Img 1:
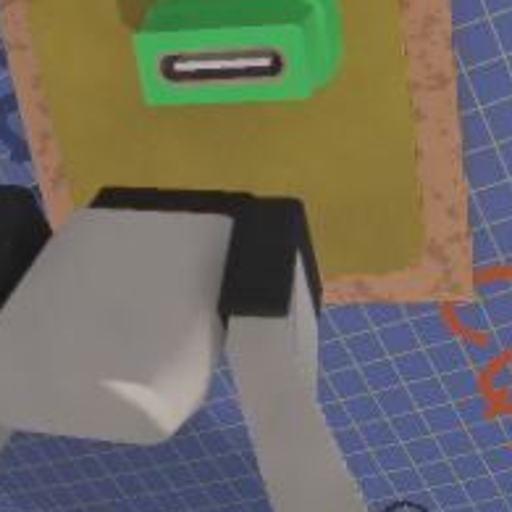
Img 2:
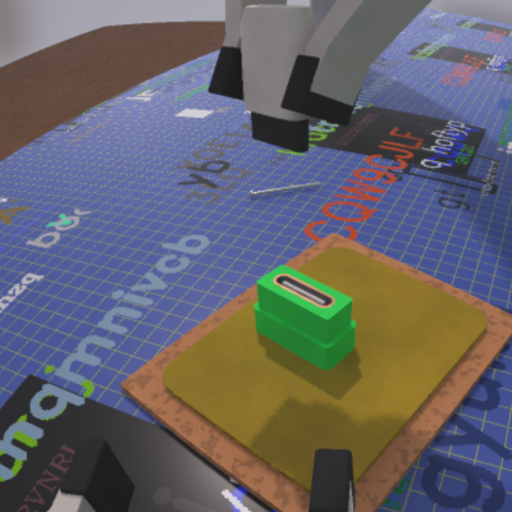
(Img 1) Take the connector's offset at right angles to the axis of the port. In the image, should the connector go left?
Yes
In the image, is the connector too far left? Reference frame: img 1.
No
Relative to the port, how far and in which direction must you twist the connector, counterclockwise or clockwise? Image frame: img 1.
Twist it 5° counterclockwise.
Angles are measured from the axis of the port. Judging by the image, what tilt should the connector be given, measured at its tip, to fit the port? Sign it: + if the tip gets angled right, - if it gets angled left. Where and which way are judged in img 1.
3°
